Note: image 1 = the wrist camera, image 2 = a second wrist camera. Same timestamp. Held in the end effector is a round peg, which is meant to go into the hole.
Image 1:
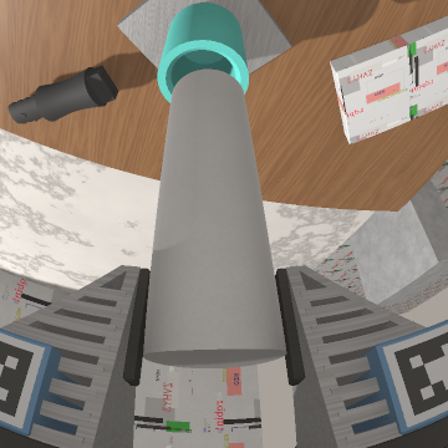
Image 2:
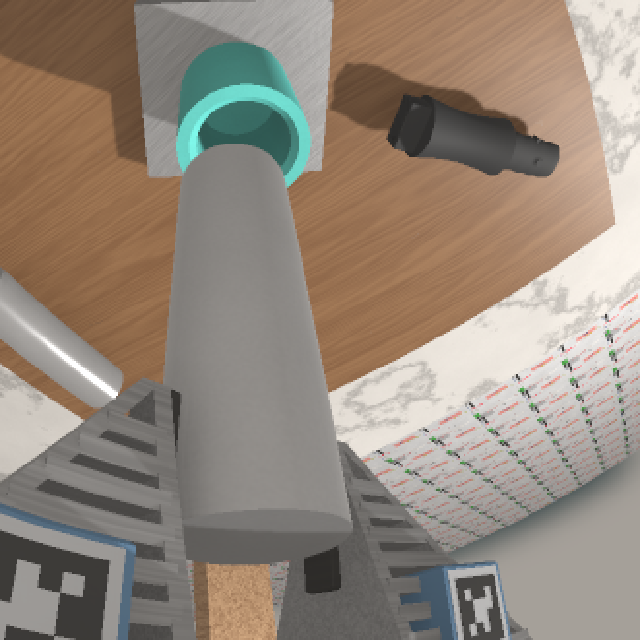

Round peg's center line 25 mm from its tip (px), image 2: (236, 253)
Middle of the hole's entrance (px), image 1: (203, 80)
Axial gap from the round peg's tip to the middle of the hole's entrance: 18.5 mm
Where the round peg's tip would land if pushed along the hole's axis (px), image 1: (208, 72)
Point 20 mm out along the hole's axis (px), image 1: (201, 111)
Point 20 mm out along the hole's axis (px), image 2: (251, 185)
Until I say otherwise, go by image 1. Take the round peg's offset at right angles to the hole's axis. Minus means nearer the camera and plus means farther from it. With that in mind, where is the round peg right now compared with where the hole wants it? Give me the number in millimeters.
-4.2 mm
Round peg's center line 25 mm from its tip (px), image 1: (209, 148)
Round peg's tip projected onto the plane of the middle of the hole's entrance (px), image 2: (229, 153)
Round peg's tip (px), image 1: (208, 100)
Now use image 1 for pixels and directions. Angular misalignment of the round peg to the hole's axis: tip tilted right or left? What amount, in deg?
Left, 1.2°
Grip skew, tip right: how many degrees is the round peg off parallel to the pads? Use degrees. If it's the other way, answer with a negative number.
-1.4
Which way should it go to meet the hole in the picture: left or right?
Left
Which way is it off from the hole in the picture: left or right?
Right
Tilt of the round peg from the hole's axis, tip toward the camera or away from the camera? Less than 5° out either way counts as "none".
none
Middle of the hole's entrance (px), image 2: (244, 147)
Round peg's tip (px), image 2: (233, 189)
